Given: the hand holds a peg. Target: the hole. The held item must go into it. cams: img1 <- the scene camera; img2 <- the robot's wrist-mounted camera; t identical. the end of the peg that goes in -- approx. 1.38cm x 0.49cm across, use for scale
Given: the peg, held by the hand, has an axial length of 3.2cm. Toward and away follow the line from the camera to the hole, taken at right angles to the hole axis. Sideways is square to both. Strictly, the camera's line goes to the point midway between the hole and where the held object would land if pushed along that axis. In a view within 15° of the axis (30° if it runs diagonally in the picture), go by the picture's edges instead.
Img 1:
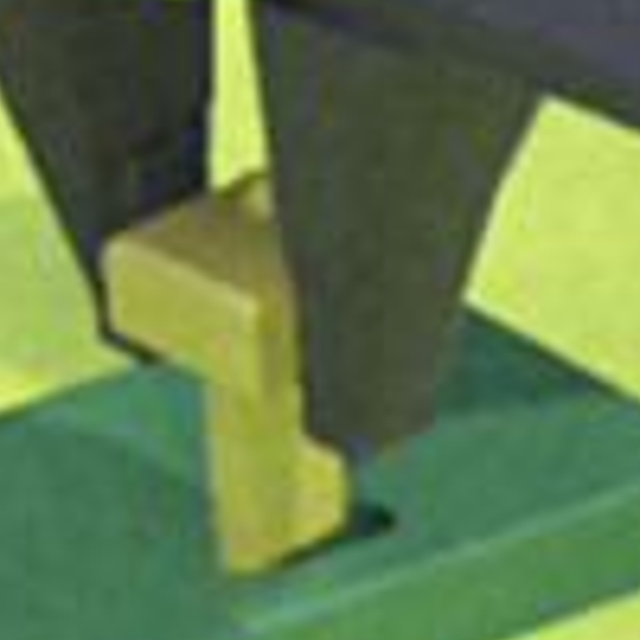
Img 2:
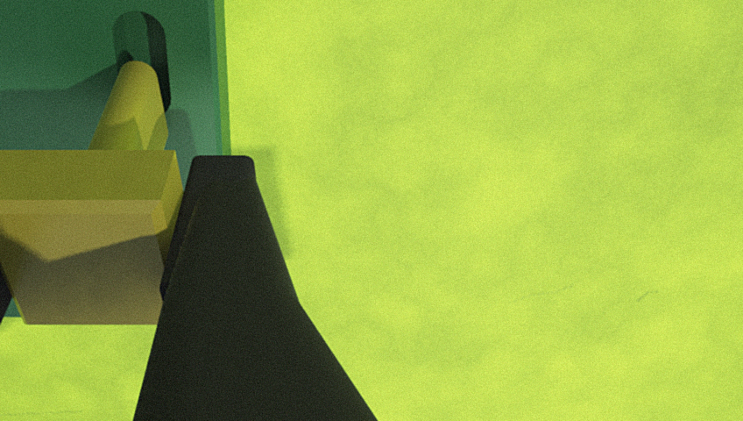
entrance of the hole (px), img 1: (324,531)
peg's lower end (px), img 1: (281,536)
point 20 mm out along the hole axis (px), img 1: (335,335)
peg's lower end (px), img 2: (144,104)
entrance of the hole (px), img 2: (142,66)
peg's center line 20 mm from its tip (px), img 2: (110,201)
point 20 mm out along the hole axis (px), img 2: (110,142)
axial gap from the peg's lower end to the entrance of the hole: 1.0 mm
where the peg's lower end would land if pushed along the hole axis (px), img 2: (146,101)
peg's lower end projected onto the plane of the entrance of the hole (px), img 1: (280,546)

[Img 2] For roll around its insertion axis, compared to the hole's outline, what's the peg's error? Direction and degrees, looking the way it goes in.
Counterclockwise 3°

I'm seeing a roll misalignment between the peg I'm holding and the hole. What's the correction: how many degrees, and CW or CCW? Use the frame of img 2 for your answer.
3° CW

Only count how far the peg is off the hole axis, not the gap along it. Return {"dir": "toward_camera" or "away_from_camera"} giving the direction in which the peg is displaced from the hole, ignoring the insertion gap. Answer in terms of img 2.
{"dir": "away_from_camera"}

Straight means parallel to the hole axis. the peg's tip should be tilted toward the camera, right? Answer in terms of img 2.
no

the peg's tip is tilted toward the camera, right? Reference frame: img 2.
yes

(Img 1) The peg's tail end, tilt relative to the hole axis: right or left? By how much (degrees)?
7° left

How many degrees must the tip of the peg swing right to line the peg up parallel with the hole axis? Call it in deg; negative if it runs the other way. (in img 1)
-7
